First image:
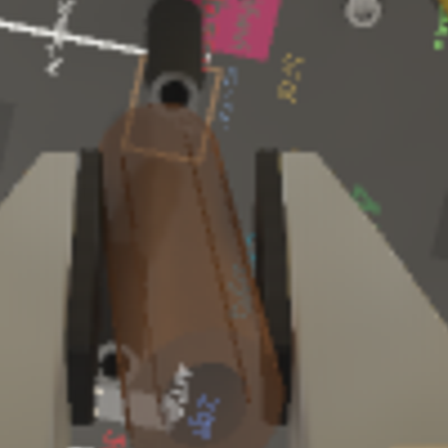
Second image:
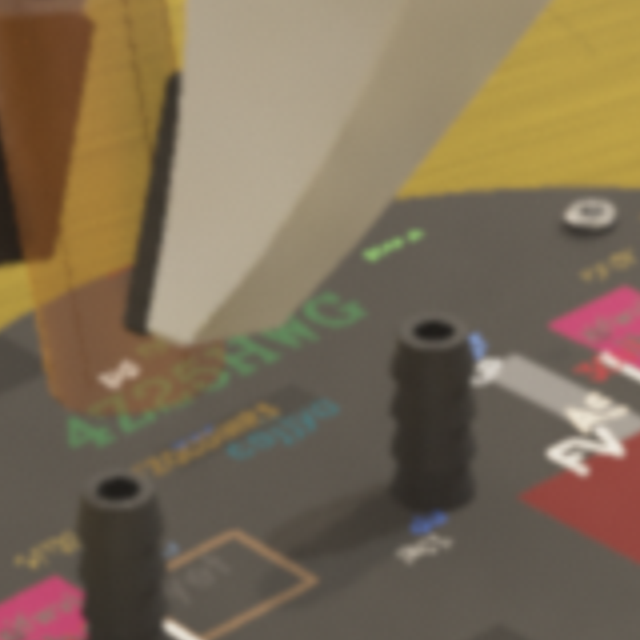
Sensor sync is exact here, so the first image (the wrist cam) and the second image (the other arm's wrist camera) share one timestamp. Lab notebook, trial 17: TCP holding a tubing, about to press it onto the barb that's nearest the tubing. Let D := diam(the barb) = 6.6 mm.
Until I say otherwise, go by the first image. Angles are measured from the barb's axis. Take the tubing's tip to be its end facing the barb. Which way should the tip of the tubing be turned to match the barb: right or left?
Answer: Right
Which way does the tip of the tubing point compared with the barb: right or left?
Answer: Left
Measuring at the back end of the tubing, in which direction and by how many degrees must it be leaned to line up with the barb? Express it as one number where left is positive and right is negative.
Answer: +8.0°
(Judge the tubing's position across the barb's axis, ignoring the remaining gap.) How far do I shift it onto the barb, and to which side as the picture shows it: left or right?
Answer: 1.7 mm to the right
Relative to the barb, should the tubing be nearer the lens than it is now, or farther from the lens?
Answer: Nearer
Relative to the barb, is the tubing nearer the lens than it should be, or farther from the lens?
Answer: Farther
